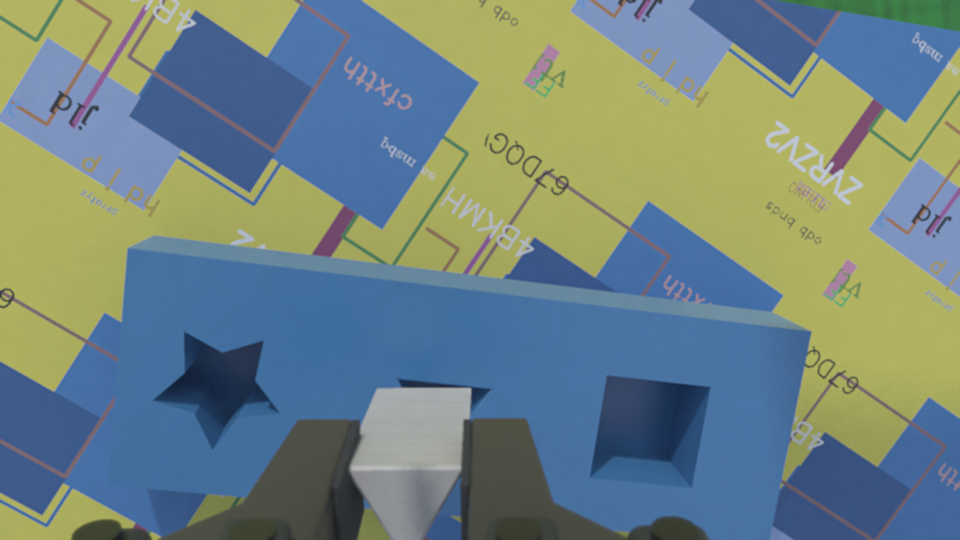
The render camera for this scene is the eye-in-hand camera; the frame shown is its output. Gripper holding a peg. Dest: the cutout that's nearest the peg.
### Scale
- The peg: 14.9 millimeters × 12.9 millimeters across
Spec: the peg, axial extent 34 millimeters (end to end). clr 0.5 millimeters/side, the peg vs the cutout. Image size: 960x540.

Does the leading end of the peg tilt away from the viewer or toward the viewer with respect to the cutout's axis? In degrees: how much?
1.7° away
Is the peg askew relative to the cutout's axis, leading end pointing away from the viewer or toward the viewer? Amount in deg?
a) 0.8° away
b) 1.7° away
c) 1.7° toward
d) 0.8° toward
b
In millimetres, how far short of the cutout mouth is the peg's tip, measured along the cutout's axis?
12.9 mm
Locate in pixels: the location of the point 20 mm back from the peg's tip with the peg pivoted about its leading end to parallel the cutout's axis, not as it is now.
(430, 460)
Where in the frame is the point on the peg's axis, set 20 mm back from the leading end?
(415, 458)
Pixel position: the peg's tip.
(424, 413)
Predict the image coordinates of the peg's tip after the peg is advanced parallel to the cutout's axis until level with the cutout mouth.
(421, 389)
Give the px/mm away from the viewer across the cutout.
5.5
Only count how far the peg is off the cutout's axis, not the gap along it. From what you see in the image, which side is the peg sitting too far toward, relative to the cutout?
The left
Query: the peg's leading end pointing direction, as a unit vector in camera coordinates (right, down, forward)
[0.00, -0.15, 0.99]
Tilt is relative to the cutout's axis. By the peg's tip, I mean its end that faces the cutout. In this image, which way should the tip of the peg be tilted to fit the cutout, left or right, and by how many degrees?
Left, 5.9 degrees
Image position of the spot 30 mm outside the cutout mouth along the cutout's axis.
(453, 478)
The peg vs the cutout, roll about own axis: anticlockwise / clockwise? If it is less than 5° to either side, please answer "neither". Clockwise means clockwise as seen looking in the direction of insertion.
Anticlockwise
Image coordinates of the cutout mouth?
(441, 410)
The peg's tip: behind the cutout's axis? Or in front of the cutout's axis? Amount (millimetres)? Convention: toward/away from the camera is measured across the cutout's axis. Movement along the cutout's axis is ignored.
4.4 mm in front
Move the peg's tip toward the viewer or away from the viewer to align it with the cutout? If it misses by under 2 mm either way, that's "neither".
Away
